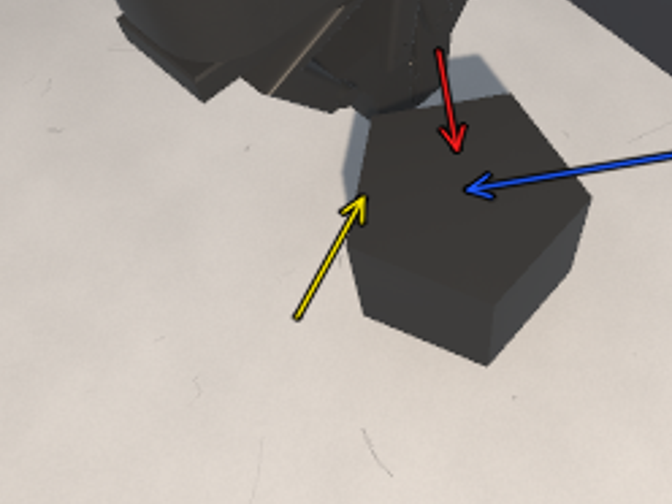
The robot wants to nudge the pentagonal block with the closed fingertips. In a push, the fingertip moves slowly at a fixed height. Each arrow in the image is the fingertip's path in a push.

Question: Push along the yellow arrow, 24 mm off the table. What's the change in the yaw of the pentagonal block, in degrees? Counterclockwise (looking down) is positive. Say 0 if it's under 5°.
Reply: -38
